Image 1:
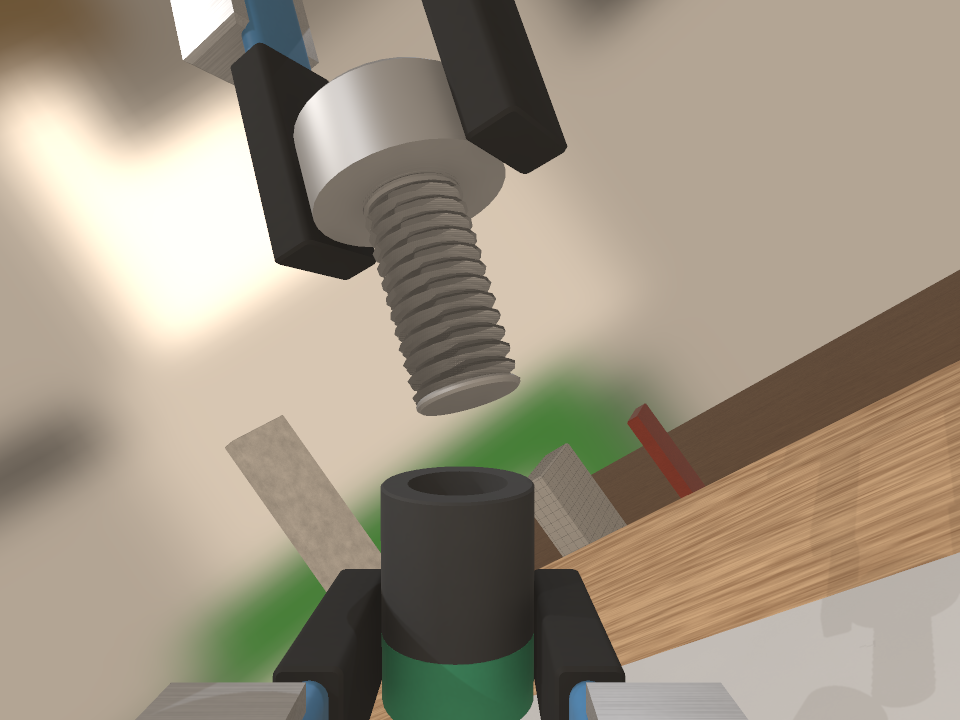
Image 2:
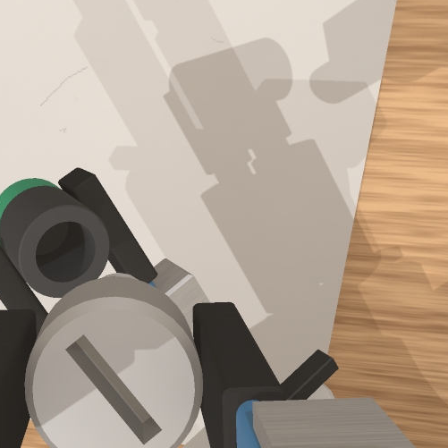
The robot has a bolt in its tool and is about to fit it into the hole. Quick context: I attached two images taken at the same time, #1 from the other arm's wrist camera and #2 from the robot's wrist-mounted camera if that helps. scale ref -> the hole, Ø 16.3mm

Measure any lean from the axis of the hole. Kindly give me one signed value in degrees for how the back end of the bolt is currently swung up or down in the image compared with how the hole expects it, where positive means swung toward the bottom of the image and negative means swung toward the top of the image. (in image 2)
-7°

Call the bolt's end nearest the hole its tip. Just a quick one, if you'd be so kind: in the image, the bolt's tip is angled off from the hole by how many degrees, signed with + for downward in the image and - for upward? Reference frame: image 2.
+7°

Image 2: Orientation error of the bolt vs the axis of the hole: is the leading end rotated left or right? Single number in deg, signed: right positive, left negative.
23

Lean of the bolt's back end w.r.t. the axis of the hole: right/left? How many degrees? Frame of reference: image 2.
23° left

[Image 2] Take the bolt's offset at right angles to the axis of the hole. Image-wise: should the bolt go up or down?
Up

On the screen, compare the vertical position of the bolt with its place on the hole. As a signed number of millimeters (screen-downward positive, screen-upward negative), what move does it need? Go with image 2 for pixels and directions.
-10 mm
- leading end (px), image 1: (469, 399)
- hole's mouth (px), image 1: (457, 482)
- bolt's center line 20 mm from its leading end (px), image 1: (433, 273)
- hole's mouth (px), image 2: (66, 252)
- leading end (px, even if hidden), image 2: (118, 304)
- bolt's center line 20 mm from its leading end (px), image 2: (116, 332)
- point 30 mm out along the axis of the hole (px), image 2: (109, 294)
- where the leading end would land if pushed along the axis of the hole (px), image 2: (96, 282)
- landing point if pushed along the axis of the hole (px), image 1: (469, 503)
